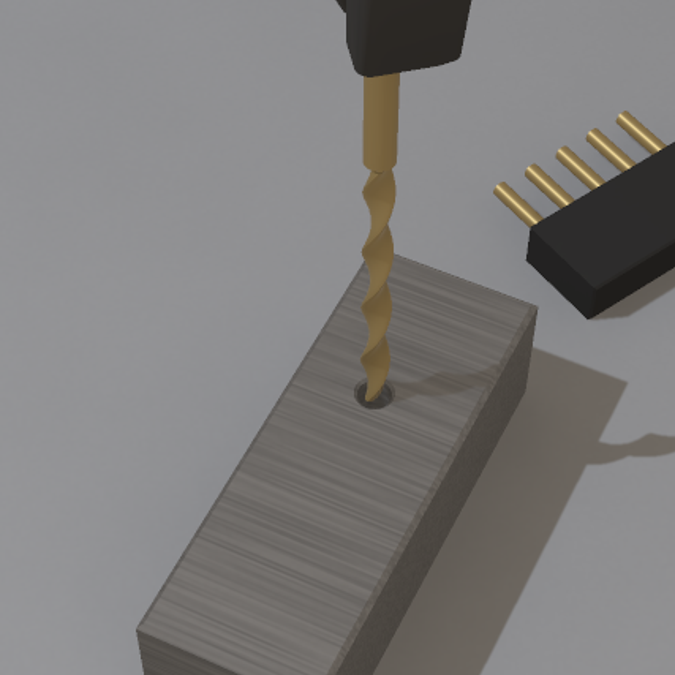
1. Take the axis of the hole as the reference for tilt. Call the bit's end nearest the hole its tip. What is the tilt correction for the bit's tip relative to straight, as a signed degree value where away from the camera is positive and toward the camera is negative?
+3.4°
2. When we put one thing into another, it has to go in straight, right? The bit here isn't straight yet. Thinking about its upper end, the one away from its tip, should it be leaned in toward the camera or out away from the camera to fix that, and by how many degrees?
In toward the camera, 3.4 degrees.
